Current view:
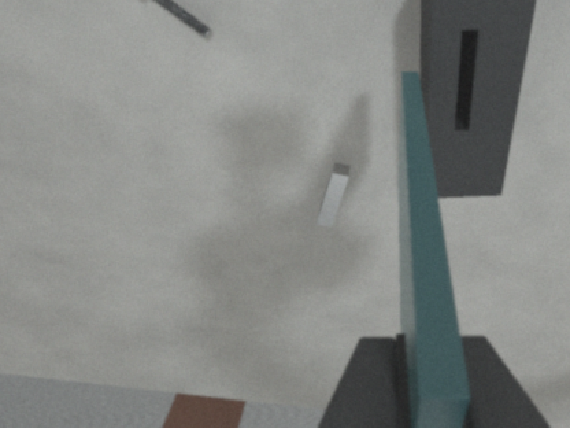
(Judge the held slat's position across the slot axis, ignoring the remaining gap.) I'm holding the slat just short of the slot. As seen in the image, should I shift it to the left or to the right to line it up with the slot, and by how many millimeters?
To the right, 28 mm
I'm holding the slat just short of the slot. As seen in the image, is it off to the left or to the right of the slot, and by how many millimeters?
To the left, 28 mm
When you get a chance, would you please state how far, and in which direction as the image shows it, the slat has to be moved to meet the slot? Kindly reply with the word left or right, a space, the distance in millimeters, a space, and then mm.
right 28 mm
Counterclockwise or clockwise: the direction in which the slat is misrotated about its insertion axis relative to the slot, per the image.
clockwise
